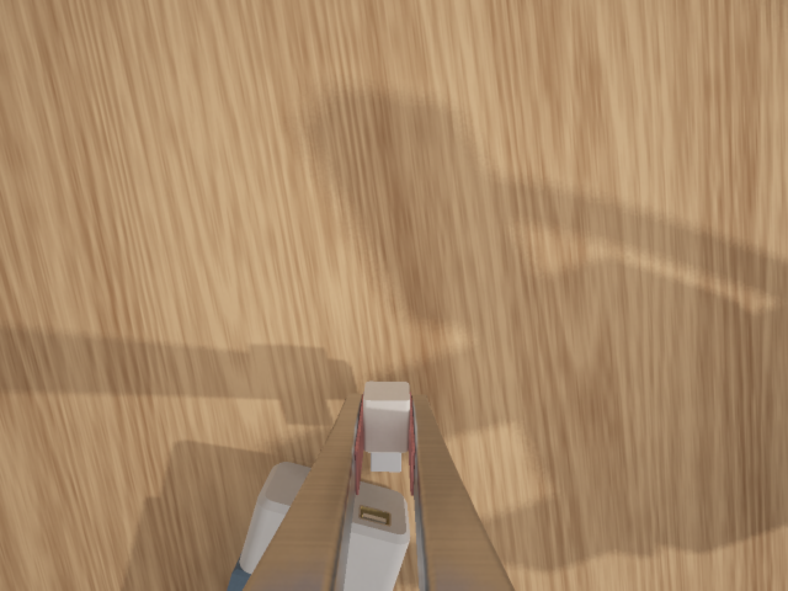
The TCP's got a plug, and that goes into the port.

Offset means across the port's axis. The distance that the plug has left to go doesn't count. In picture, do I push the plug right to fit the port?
Yes
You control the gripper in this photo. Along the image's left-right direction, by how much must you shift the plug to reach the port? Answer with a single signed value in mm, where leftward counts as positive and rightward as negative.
-2 mm
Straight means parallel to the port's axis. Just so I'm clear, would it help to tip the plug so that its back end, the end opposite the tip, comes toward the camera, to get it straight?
No
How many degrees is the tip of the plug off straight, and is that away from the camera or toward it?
15°, away from the camera
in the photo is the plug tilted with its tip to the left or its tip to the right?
right
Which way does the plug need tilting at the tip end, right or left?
Left
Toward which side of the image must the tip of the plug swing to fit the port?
Left
